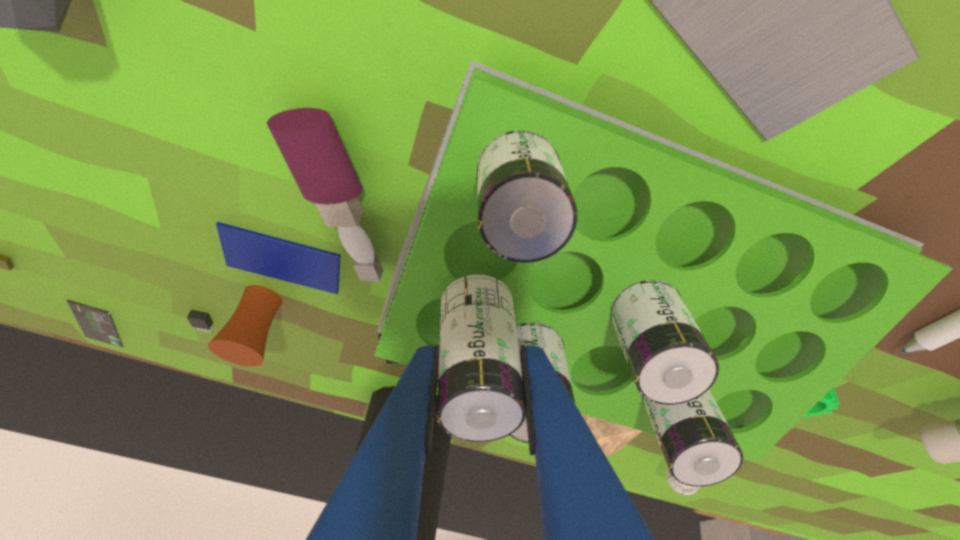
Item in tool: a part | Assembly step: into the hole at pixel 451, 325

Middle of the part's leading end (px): (476, 301)
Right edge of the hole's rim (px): (486, 327)
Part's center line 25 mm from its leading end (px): (479, 352)
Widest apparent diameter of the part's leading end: 71 px
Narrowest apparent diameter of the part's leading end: 53 px
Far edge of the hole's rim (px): (450, 352)
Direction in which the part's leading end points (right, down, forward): [-0.03, -0.62, 0.79]
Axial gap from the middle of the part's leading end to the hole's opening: 2 mm
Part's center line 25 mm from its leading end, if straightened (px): (476, 346)
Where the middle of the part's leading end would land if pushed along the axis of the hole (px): (476, 299)
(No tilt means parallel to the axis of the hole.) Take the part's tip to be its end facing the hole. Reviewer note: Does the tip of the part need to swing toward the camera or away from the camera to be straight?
The tip needs to swing 6.6° away from the camera.
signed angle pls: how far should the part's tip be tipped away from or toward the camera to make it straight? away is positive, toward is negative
+6.6°
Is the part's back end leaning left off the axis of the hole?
No
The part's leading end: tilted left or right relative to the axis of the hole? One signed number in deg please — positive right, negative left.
-2.2
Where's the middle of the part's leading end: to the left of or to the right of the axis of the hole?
Right
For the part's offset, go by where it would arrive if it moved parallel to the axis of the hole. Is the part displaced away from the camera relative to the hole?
No
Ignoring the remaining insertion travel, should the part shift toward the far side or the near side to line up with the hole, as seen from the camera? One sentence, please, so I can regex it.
It should shift toward the far side.
